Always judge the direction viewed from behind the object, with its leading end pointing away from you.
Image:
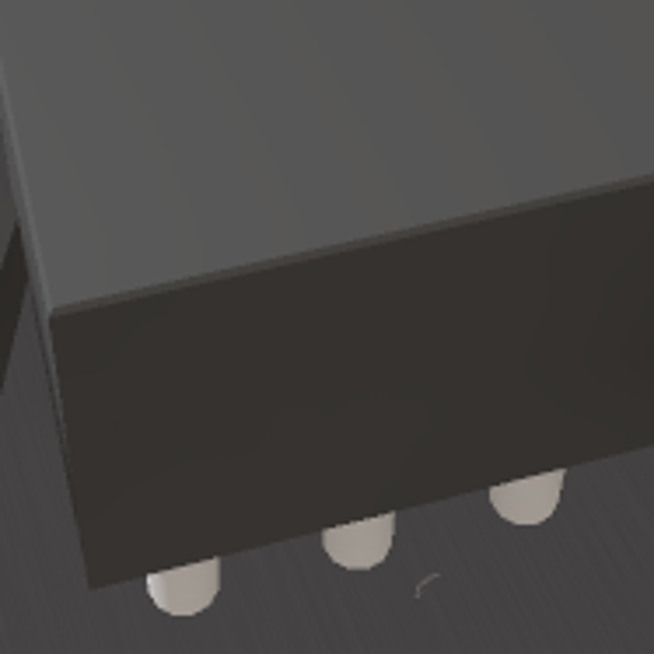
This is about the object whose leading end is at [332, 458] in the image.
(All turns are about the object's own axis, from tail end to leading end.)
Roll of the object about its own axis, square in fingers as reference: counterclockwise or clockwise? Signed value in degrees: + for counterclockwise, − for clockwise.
16
